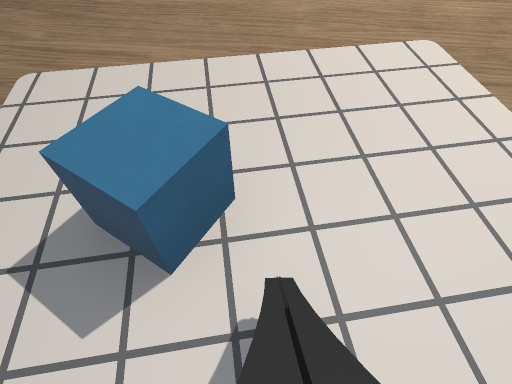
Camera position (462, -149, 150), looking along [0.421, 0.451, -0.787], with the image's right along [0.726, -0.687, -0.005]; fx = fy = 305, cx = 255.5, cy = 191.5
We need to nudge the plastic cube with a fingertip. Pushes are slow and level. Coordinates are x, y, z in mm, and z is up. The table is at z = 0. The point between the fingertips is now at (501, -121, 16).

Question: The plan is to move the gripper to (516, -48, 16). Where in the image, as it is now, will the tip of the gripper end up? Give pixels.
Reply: (205, 184)

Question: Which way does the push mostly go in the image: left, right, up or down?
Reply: up

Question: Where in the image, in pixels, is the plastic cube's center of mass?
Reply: (154, 179)

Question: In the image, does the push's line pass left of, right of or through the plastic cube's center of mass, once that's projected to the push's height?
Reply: Right of it

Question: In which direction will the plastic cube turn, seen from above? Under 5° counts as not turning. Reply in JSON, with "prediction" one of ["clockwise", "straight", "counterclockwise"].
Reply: {"prediction": "counterclockwise"}
